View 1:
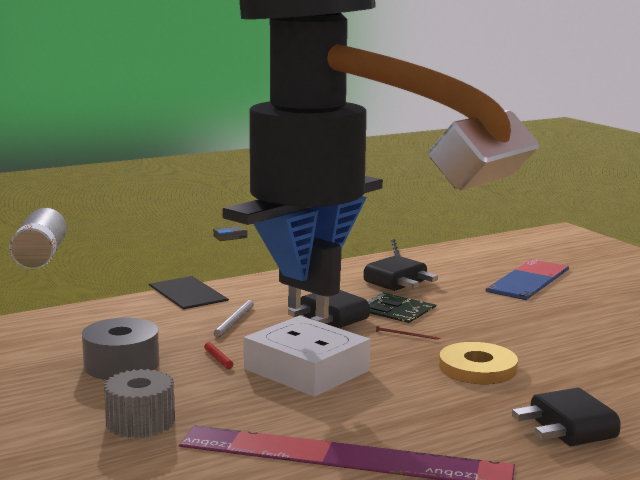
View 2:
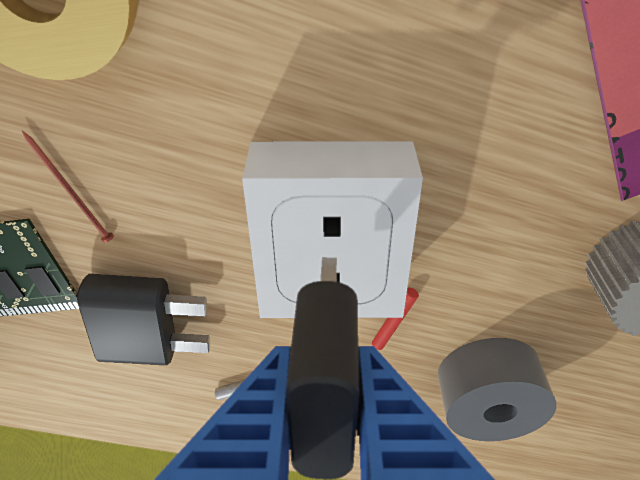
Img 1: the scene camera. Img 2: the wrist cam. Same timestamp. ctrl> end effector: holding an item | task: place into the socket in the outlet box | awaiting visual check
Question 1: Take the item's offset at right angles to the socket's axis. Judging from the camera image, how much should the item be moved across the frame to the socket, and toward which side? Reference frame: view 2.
1 mm toward the right
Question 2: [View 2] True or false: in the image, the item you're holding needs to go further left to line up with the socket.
False
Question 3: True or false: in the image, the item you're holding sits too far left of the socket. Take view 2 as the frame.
True
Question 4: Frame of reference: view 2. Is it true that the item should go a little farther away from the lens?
No
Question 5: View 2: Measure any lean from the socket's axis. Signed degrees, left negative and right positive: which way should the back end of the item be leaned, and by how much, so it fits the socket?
+2°
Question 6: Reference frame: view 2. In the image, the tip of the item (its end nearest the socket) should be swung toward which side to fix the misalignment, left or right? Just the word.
left
